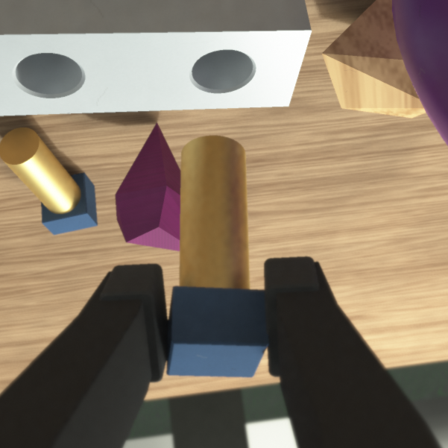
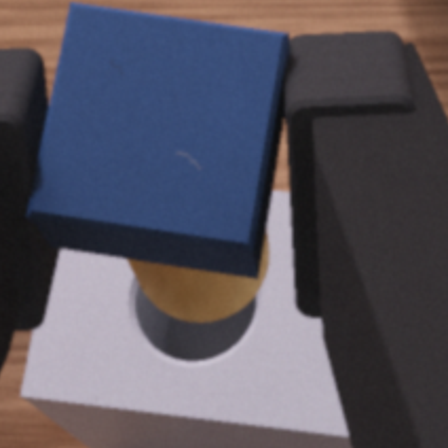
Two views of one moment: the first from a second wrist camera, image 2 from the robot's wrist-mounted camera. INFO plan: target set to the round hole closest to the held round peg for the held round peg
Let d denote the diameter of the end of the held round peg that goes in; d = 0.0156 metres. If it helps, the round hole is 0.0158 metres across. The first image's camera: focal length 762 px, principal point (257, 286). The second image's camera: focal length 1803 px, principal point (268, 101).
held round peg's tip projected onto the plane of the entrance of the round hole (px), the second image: (237, 309)
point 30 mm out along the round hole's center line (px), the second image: (145, 229)
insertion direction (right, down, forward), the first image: [-0.15, -0.92, 0.38]

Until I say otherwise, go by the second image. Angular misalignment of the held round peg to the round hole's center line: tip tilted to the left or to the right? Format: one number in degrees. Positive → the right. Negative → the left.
-7

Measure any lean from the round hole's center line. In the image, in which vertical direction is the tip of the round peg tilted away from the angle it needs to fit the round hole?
Up
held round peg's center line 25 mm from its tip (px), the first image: (214, 245)
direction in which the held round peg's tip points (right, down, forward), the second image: [0.03, 0.29, 0.96]
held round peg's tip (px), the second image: (201, 254)
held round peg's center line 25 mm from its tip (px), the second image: (184, 200)
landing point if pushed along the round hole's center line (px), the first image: (200, 70)
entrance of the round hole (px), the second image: (194, 298)
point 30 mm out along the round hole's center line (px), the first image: (239, 173)
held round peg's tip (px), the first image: (213, 155)
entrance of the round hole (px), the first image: (222, 72)
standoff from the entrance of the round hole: 25.2 mm

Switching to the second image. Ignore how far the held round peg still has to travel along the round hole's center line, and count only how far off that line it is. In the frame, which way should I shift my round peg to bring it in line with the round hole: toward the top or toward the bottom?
top

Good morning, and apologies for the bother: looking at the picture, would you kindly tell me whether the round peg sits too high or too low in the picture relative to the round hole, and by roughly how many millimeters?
Too low, by 1.6 mm

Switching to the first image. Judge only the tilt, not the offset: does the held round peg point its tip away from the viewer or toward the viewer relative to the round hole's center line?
away

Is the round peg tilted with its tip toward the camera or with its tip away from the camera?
It's tilted 4° with its tip away from the camera.
